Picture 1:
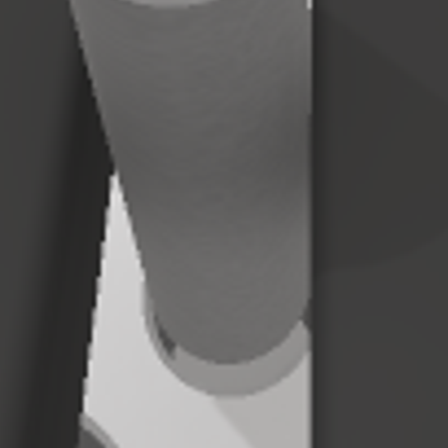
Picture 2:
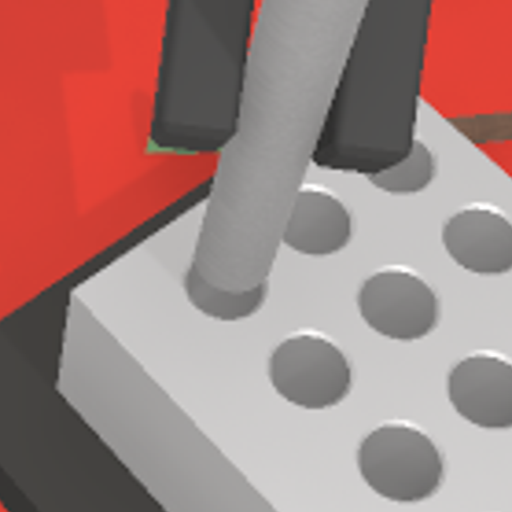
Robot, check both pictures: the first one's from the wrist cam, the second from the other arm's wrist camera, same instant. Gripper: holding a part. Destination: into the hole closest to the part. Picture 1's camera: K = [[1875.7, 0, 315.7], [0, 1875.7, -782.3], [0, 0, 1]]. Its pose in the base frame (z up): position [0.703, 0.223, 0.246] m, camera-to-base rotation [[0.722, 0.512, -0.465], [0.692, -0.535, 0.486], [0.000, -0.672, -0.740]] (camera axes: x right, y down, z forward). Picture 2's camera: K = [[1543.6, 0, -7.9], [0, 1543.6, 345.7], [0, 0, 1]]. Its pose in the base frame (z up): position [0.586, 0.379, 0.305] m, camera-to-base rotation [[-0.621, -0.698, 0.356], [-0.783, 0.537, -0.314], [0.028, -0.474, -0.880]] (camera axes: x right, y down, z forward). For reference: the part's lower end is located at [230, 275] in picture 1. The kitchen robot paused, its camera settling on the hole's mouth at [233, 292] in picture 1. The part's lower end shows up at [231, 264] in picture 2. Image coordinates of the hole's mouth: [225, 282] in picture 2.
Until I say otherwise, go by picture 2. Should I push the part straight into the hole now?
Yes. It's lined up and straight, so guide it straight in.
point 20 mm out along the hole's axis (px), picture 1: [225, 230]
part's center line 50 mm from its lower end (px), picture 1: [205, 82]
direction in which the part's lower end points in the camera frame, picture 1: [0.00, 0.67, 0.74]
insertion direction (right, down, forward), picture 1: [0.00, 0.67, 0.74]
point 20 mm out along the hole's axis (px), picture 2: [243, 223]
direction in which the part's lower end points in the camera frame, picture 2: [-0.03, 0.47, 0.88]
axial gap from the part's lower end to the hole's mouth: 0.0063 m
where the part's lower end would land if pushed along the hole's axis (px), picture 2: [225, 282]
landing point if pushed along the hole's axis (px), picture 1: [233, 293]
